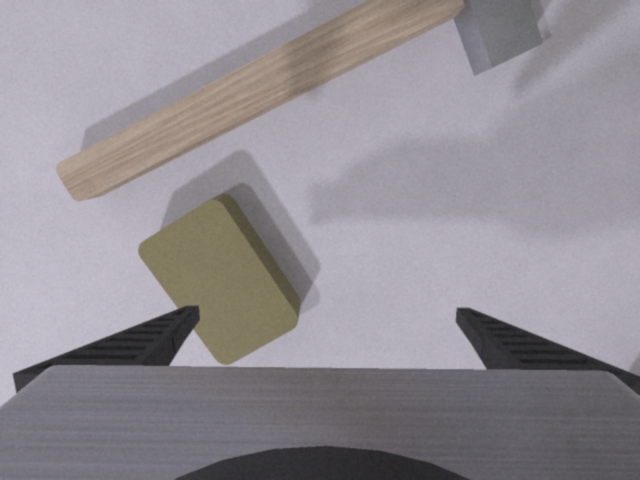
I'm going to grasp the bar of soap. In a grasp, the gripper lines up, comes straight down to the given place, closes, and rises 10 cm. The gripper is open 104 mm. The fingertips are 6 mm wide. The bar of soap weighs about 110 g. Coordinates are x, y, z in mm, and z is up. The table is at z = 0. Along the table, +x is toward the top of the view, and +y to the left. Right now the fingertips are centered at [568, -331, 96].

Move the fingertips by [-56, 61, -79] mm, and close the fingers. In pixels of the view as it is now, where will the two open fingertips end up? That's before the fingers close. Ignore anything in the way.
[148, 342] and [312, 343]

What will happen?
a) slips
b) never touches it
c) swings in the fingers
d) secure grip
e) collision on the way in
a
